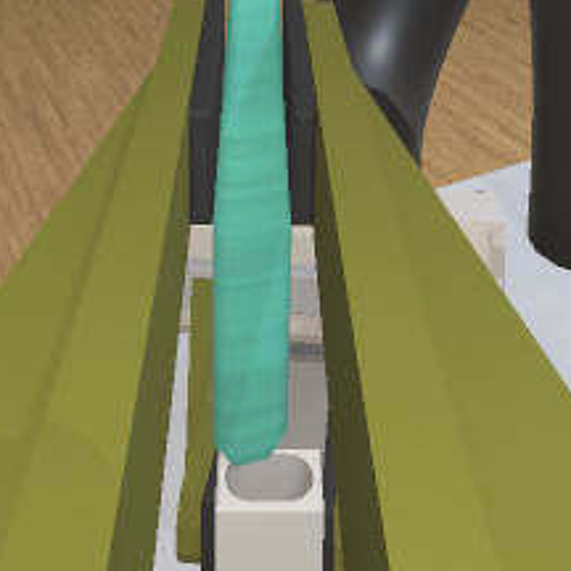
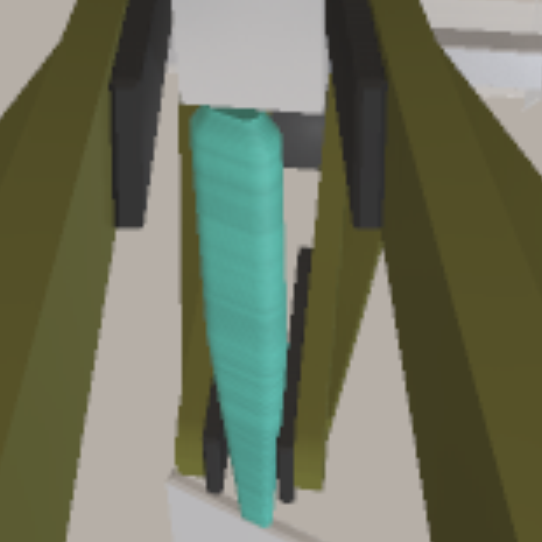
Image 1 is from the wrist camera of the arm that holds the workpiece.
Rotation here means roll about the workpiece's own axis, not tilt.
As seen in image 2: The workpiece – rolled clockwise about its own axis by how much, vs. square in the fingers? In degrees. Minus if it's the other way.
18
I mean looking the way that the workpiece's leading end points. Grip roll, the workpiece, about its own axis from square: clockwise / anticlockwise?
Anticlockwise
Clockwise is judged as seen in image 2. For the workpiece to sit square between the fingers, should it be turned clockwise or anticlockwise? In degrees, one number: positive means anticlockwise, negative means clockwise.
18
